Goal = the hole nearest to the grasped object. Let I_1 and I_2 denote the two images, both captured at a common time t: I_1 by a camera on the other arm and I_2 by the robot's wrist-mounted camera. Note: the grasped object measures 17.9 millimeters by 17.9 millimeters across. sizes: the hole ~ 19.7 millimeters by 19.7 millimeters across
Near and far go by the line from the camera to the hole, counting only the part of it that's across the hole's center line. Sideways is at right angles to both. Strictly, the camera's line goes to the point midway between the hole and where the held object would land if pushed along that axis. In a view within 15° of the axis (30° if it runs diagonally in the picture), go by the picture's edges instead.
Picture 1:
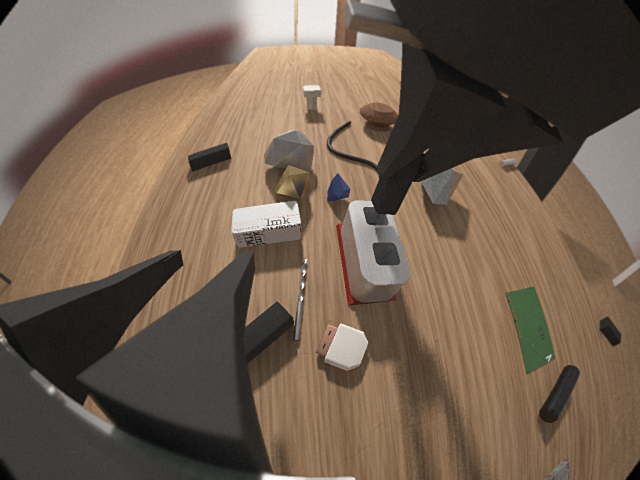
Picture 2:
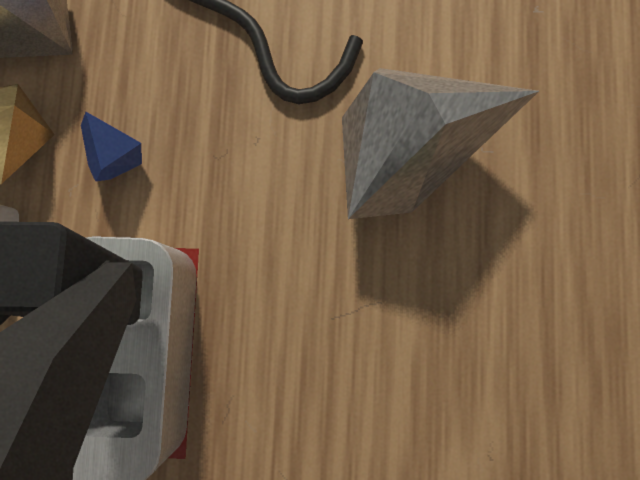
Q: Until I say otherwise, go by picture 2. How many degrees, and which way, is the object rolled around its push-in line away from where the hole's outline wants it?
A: 2° counterclockwise.

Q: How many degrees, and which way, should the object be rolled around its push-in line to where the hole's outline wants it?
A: 2° clockwise.

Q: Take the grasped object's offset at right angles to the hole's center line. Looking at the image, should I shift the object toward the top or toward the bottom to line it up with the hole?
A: Shift it toward the top of the image.

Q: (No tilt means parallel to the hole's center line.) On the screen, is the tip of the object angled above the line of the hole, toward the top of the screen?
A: No

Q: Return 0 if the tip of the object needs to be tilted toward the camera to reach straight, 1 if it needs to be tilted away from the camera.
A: 0

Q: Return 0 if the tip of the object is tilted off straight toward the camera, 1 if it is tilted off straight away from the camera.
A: 1

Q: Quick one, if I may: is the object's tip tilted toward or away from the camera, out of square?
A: Away

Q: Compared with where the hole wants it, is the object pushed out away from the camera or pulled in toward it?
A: Pulled in

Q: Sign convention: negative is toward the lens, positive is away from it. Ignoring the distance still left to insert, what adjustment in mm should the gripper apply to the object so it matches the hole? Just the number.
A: 1.8
